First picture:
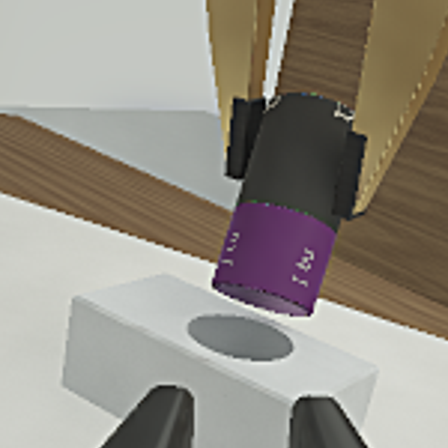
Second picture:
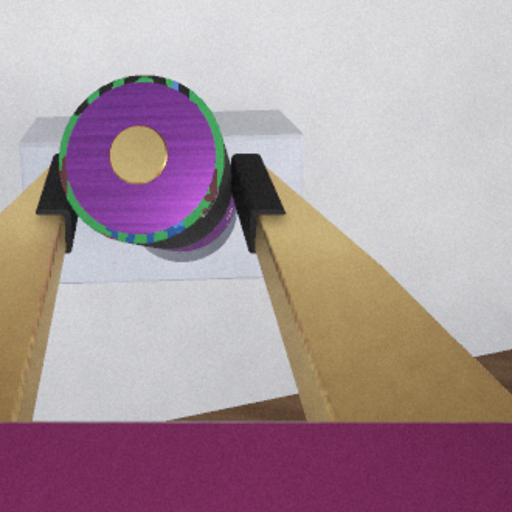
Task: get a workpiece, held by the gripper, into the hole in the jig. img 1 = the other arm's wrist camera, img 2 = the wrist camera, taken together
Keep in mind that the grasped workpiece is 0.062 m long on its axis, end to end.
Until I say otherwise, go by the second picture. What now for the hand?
Tilt the workpiece's back end 6° to the right and 30° away from the viewer, pivoting on its leading end. Move the workpiece 10.1 mm away from the viewer. Then slide it straight in.
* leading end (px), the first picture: (261, 300)
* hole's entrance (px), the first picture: (240, 336)
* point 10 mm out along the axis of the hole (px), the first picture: (246, 306)
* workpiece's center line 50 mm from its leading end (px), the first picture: (307, 150)
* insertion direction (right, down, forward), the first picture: [-0.17, 0.88, 0.45]
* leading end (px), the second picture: (179, 192)
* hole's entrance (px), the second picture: (182, 211)
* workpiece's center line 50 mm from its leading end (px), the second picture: (149, 164)
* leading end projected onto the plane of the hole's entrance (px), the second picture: (177, 180)
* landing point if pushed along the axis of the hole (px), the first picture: (254, 328)
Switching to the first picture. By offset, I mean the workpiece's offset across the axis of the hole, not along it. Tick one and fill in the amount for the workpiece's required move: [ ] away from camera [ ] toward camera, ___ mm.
Toward camera, 9.3 mm
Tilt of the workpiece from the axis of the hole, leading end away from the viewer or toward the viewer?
toward
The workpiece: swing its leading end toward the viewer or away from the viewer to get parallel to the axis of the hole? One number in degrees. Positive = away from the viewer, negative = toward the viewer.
30
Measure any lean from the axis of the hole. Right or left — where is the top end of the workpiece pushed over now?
It is pushed over to the right.
